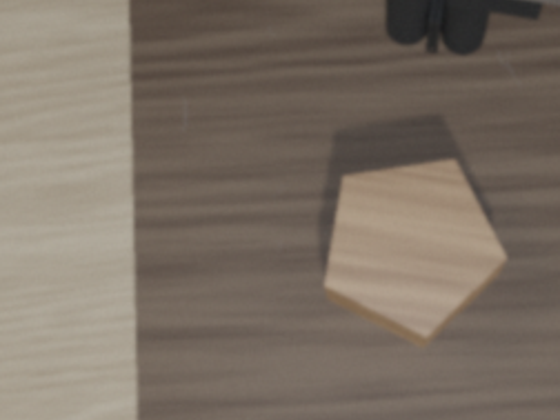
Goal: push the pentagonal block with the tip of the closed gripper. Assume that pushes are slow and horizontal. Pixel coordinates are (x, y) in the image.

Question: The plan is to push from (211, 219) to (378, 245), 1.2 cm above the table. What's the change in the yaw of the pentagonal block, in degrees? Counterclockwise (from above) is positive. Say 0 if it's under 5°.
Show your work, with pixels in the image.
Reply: In the image, it goes mostly right.
The center of mass is at (410, 251).
The push's line passes through the center of mass.
Pushing right, through the center of mass, slides it with almost no turn.
Answer: 0
